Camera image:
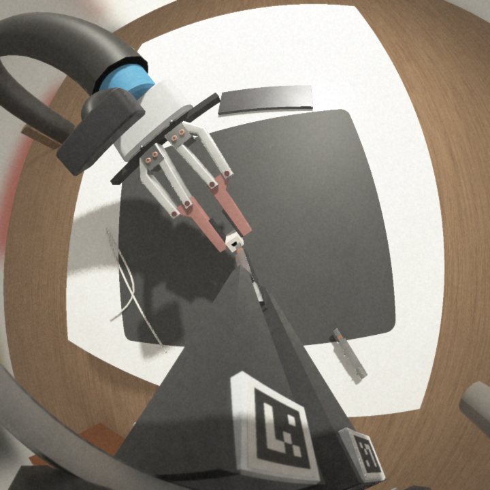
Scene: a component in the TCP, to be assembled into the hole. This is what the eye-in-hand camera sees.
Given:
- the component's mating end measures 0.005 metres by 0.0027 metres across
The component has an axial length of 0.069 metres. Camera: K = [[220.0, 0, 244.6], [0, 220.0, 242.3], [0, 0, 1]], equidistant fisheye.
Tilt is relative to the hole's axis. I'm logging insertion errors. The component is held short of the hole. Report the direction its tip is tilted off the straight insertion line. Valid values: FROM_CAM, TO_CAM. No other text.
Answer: TO_CAM
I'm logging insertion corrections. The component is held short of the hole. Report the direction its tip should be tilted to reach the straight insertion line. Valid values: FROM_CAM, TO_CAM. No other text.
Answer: FROM_CAM
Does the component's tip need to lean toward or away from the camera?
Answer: It needs to lean away from the camera.
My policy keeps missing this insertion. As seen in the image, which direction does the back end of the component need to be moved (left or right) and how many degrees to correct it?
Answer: Left, 7 degrees
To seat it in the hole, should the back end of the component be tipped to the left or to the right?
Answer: left
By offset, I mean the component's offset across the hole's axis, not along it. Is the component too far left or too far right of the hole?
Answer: right
